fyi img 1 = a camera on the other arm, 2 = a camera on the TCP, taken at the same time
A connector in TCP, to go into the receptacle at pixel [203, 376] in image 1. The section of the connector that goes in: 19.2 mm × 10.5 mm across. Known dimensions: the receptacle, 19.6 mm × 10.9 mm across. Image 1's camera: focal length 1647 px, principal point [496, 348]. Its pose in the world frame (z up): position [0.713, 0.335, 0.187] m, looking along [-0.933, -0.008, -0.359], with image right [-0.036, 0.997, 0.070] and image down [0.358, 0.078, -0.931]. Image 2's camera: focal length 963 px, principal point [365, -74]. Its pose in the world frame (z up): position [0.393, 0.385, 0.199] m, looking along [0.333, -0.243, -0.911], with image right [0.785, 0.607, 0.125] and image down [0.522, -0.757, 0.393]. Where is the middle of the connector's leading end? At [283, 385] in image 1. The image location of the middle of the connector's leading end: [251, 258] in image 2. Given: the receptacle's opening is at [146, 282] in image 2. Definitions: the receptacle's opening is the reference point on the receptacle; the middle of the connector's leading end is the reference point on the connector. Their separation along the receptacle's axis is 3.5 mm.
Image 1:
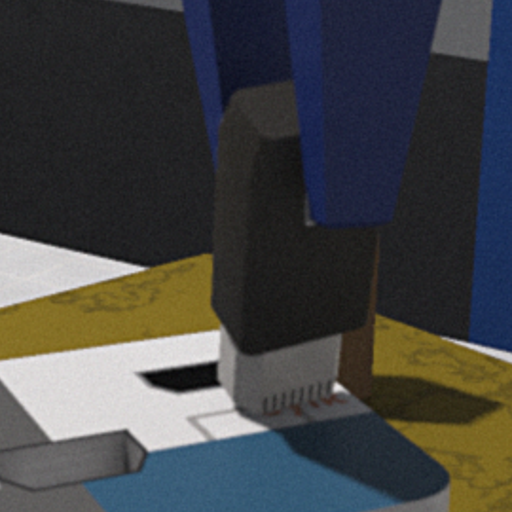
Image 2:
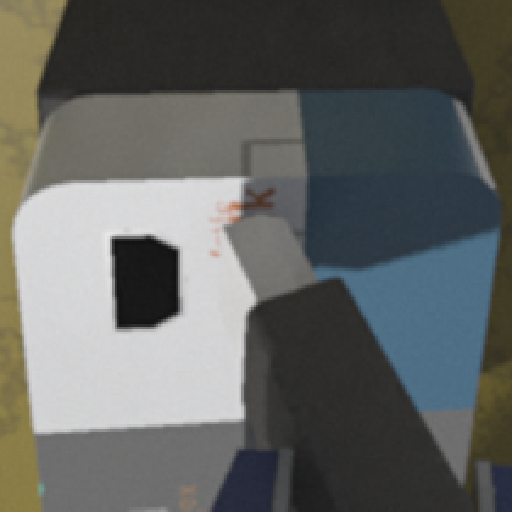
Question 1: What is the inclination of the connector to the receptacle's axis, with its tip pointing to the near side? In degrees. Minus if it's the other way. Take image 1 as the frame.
-21
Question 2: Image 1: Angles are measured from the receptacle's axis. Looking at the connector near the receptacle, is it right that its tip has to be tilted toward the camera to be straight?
Yes
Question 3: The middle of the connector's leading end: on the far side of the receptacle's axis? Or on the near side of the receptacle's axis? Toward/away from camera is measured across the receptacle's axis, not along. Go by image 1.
near side
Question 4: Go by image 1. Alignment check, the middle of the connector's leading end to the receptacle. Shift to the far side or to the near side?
far side
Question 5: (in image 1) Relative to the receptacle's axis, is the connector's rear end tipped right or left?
right
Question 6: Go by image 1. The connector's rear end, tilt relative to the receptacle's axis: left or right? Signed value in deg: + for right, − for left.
2
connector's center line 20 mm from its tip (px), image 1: [290, 295]
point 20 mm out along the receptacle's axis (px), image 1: [204, 268]
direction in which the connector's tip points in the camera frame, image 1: [-0.15, 0.73, 0.66]
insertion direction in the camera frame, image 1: [-0.07, 0.93, 0.36]
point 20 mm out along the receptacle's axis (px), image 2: [134, 385]
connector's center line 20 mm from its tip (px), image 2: [302, 362]
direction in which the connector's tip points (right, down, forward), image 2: [-0.45, -0.48, 0.75]
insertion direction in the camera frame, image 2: [-0.12, -0.39, 0.91]
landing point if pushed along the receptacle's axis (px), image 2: [250, 243]
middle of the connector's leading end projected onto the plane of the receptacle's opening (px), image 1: [282, 404]
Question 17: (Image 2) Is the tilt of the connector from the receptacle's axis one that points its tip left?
yes
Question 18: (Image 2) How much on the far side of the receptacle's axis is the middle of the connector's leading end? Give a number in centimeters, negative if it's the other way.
-0.8
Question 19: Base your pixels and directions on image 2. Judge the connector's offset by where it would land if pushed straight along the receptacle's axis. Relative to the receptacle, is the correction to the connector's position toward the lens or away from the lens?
Away from the lens
